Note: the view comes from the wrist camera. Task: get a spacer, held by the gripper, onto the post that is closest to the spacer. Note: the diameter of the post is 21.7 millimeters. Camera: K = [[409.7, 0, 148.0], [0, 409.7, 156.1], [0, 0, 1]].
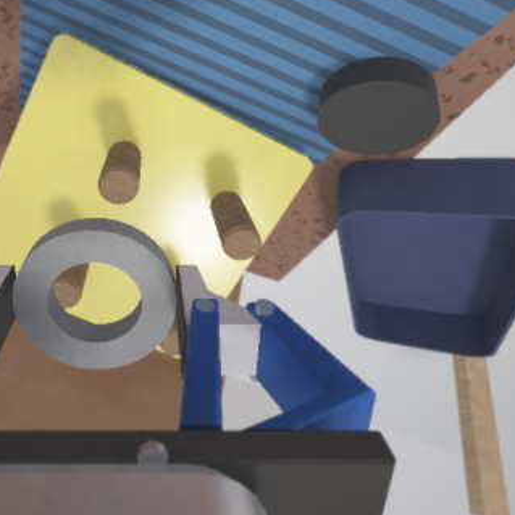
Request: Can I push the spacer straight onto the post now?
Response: Yes. It's lined up and straight, so guide it straight on.
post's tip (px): (118, 187)
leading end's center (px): (98, 287)
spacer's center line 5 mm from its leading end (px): (96, 296)
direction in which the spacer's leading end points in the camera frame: [0.00, -0.30, 0.95]
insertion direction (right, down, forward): [0.01, -0.31, 0.95]
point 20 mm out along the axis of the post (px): (114, 203)
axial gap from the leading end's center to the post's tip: 82.0 mm
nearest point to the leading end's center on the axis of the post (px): (97, 283)
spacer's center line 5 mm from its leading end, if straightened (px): (96, 296)
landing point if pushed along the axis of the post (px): (118, 189)
